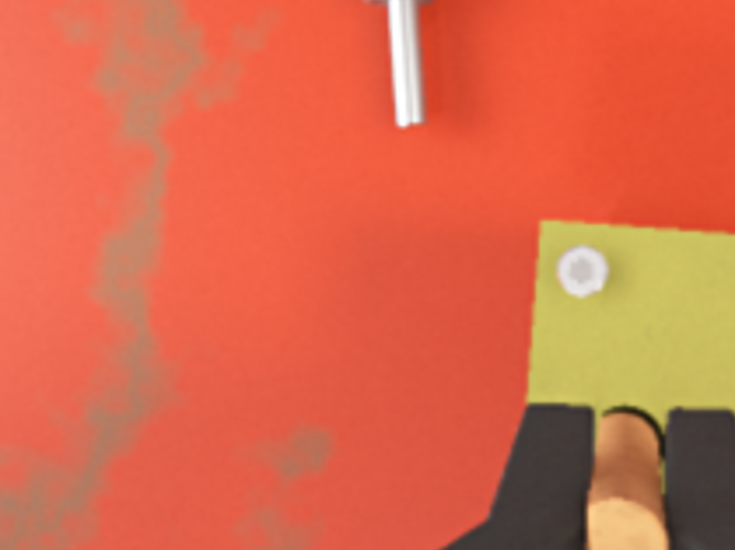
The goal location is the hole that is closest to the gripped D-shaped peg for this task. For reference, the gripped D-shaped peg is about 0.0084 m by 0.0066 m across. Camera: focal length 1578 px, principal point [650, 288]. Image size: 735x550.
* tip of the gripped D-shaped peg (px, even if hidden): [621, 449]
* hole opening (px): [625, 446]
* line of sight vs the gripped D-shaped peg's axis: 9.5°
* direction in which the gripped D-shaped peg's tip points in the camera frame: [-0.01, -0.06, 1.00]
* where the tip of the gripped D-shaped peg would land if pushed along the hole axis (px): [625, 446]

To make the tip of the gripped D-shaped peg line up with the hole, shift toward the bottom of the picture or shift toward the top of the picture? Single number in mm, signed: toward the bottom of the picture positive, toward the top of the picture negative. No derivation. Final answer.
0.0

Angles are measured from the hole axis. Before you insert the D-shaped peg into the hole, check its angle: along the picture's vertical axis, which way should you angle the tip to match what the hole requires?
Down

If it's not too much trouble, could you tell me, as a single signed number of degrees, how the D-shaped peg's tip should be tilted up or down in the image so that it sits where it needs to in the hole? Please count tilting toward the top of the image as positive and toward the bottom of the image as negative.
-3.8°

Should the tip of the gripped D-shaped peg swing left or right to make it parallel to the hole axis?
right

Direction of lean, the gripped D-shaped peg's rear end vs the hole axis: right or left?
right
